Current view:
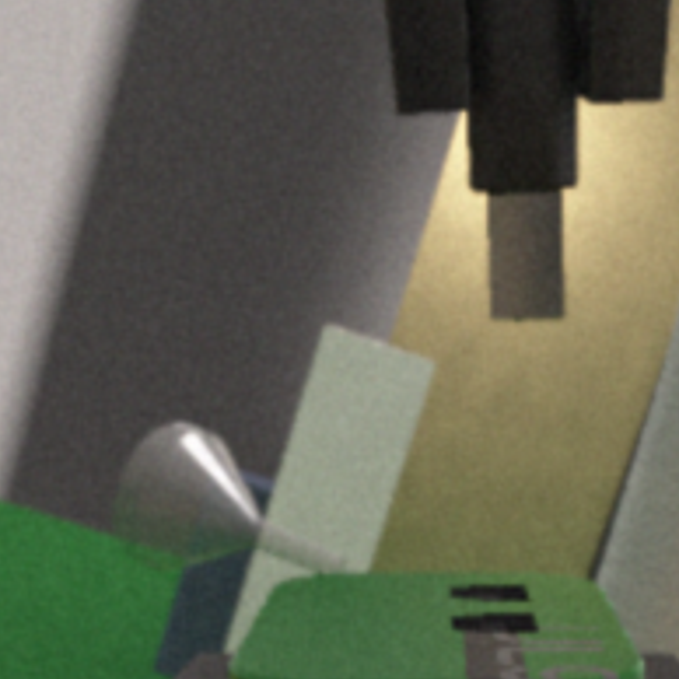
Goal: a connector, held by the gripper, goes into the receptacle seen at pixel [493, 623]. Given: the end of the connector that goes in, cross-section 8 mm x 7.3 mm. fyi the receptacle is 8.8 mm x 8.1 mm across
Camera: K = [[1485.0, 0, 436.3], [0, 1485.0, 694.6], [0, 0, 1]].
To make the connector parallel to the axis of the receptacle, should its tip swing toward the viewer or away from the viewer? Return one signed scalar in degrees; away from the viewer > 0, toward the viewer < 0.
-7
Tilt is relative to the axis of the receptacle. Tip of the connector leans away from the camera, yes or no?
Yes
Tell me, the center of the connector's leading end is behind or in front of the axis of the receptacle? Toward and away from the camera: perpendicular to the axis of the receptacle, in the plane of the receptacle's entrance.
behind
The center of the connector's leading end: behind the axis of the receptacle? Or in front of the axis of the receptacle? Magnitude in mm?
behind, 17.3 mm
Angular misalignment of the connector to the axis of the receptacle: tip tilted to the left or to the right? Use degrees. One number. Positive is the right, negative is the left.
2
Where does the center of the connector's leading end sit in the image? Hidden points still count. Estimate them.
[526, 315]
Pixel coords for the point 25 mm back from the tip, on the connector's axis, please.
[520, 42]
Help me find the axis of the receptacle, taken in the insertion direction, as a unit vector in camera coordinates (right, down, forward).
[0.00, 0.97, 0.26]
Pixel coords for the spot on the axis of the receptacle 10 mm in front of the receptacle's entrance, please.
[495, 516]
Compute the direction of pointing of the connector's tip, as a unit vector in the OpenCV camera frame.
[0.05, 0.92, 0.38]
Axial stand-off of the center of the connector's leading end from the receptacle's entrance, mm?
27.7 mm
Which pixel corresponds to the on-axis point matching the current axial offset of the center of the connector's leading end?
[497, 318]
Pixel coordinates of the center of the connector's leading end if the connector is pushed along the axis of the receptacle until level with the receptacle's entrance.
[522, 588]
